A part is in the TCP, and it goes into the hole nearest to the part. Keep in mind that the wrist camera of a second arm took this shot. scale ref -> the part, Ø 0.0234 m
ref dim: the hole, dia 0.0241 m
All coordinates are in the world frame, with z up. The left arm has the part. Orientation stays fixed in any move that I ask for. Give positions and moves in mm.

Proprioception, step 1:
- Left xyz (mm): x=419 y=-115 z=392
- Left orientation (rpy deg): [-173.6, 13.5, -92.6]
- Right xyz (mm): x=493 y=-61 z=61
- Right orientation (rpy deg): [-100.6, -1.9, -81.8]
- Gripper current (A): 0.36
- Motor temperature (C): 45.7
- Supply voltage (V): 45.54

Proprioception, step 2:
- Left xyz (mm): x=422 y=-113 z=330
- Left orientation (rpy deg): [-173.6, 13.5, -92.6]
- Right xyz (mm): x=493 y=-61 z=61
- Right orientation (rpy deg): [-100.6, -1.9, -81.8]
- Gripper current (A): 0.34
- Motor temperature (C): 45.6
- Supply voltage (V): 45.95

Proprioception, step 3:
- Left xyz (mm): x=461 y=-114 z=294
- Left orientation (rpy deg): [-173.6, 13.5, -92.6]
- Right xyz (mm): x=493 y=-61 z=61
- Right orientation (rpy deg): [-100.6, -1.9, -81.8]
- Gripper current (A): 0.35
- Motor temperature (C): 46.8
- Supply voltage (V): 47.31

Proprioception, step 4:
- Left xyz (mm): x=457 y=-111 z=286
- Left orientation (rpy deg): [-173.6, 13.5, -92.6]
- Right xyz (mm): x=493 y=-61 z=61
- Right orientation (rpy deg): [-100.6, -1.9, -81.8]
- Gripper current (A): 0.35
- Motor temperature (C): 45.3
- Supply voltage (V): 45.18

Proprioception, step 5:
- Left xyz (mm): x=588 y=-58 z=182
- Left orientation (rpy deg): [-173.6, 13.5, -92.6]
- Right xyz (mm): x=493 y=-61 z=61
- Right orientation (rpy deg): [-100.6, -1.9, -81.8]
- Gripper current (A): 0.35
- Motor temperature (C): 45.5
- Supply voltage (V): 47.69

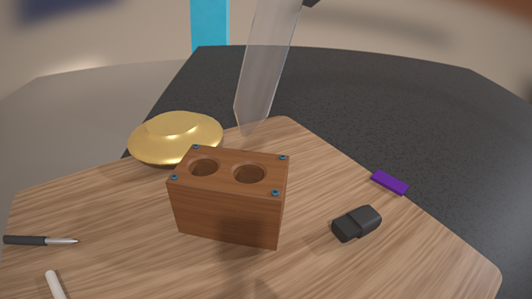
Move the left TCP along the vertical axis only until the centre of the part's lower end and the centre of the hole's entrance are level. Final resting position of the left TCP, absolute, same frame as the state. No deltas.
x=588 y=-58 z=151

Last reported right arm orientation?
[-100.6, -1.9, -81.8]

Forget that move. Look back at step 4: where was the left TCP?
x=457 y=-111 z=286
